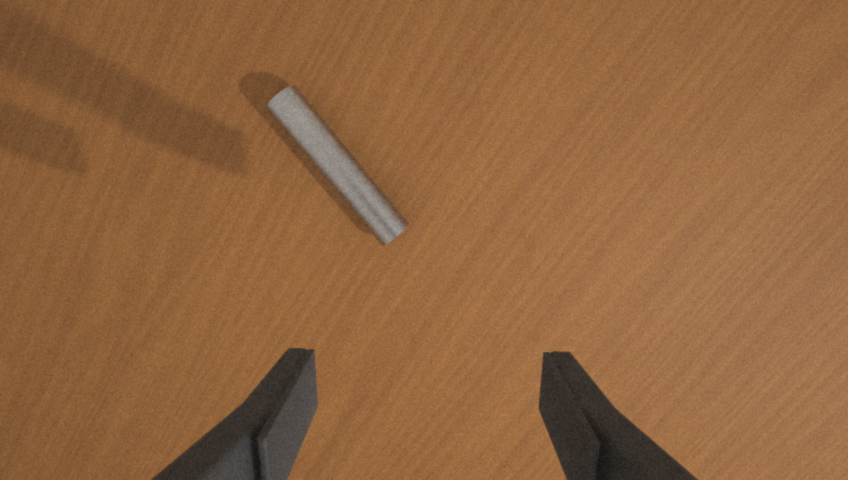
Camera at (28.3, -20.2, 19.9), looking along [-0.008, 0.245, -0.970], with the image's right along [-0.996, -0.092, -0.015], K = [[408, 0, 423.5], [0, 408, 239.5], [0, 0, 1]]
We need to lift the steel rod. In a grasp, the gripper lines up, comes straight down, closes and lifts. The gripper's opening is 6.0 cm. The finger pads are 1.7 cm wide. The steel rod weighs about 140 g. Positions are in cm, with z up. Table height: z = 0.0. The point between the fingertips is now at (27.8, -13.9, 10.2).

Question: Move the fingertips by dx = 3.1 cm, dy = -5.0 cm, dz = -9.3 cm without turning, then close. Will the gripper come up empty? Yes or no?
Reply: Yes

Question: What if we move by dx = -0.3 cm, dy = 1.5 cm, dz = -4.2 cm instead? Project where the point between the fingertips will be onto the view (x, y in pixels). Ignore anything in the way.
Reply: (432, 349)

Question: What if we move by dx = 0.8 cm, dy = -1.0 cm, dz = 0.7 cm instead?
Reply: (397, 356)

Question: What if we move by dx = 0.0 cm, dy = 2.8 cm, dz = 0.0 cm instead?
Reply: (418, 466)

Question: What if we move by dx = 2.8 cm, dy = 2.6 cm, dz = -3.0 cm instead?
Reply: (343, 387)

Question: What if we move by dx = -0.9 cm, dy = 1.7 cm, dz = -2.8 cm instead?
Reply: (449, 378)

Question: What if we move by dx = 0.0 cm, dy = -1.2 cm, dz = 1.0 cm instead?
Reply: (432, 359)

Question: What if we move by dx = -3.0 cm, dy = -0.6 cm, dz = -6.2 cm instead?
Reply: (503, 285)

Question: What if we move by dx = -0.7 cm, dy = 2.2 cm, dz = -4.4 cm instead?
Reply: (440, 364)
